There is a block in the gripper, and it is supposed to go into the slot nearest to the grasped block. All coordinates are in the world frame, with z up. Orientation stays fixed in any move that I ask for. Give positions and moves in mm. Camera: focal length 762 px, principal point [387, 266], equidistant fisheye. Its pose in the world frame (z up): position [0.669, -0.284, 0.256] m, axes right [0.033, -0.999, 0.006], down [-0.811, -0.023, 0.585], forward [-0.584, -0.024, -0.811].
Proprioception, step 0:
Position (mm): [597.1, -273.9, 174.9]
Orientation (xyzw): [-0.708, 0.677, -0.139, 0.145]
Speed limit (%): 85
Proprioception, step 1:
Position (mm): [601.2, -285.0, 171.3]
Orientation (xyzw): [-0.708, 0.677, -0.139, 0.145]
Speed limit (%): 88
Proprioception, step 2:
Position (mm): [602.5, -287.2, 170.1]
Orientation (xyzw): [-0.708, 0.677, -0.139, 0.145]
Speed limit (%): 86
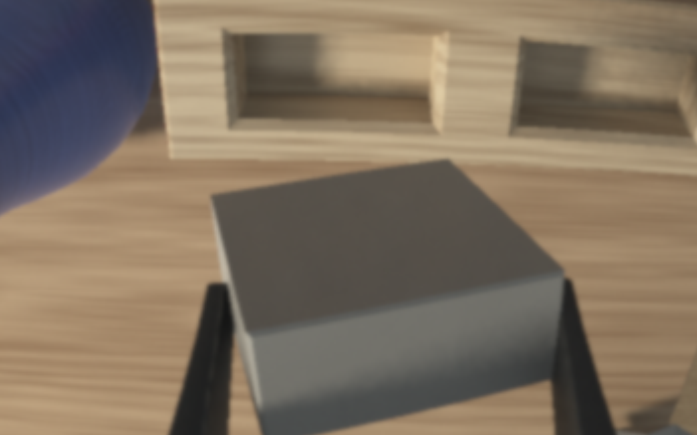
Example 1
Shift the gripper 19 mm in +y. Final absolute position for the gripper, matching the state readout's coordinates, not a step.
[602.5, -268.2, 170.1]
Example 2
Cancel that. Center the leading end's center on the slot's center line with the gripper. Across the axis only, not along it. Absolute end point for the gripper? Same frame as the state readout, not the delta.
[611.8, -284.7, 170.1]
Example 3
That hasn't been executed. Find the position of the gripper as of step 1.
[601.2, -285.0, 171.3]
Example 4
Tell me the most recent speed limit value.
86%
